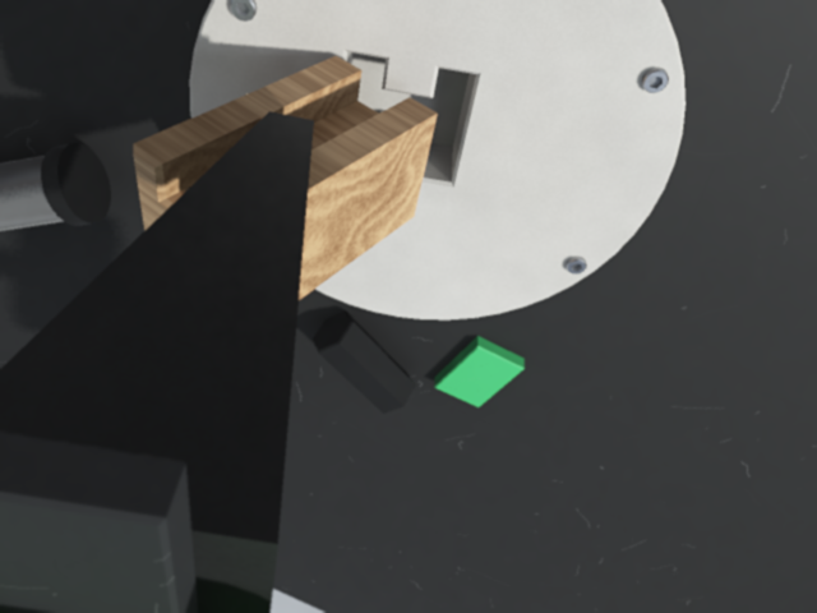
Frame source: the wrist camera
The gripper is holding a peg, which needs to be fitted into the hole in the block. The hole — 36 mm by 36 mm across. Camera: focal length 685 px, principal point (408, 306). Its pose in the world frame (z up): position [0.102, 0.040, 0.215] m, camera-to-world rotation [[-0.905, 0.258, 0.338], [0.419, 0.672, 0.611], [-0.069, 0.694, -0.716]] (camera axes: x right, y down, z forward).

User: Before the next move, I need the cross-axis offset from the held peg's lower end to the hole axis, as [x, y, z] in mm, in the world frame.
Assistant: [-5.1, 3.1, 0.0]

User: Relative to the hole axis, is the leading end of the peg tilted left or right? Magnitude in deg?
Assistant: Right, 33 degrees

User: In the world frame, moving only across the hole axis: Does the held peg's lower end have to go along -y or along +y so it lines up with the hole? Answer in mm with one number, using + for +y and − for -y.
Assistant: 3.1

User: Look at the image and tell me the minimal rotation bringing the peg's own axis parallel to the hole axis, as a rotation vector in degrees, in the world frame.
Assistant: [-17, -29, 0]

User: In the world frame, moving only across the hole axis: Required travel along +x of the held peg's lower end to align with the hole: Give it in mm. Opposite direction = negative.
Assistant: -5.1

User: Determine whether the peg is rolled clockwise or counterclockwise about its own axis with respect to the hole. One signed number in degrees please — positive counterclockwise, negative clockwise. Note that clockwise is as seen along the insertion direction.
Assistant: -2

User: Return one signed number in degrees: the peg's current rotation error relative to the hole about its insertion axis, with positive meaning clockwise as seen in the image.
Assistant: 2

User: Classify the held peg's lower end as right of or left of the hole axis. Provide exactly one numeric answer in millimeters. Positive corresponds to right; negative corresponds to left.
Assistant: -5.9
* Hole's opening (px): (402, 123)
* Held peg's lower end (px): (379, 137)
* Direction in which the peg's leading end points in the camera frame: [0.60, -0.51, 0.61]
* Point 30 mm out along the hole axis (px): (393, 181)
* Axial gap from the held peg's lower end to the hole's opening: 9.7 mm
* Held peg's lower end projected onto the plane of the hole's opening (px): (382, 120)
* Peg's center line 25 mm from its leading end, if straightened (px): (369, 188)
